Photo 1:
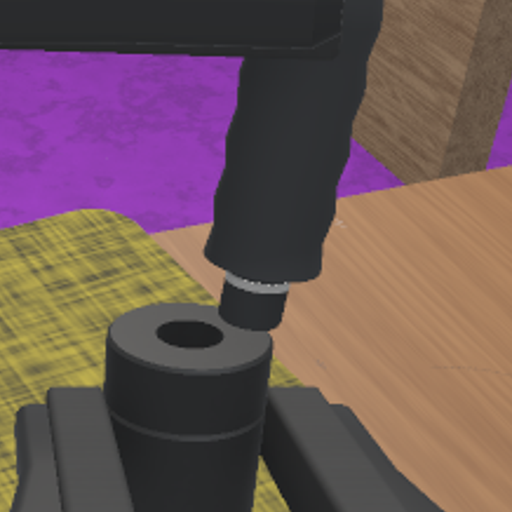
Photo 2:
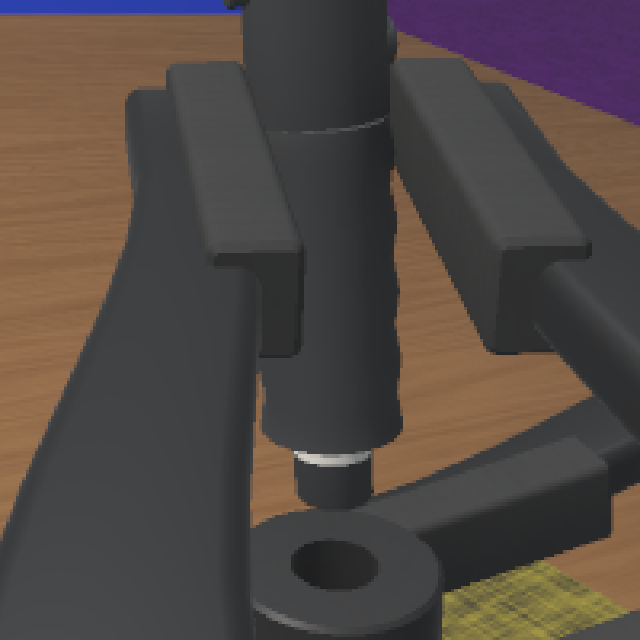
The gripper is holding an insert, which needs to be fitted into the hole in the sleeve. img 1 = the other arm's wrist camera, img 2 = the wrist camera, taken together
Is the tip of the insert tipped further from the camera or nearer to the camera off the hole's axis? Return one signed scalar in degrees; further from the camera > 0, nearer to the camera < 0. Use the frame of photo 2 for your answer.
-5
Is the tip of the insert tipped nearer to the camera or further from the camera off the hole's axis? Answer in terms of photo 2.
nearer
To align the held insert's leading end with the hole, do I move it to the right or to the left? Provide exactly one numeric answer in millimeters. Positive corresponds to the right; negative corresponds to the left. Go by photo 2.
0.1
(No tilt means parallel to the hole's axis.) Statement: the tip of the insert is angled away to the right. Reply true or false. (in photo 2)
true
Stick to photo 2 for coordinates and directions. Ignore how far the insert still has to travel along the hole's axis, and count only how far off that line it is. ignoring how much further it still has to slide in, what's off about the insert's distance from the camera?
it's too far
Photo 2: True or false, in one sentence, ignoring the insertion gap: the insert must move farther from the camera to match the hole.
False, it must not move farther from the camera.
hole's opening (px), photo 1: [189, 334]
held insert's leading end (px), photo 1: [248, 318]
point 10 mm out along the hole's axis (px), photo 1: [197, 242]
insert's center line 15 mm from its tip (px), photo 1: [281, 173]
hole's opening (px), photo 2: [334, 564]
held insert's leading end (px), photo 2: [334, 493]
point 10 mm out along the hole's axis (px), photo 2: [337, 455]
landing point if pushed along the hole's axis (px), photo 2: [333, 523]
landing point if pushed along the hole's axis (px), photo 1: [245, 344]
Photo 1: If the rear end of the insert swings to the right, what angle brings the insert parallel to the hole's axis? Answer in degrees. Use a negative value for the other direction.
-6
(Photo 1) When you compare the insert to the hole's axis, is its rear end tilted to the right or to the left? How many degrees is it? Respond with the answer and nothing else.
6° right
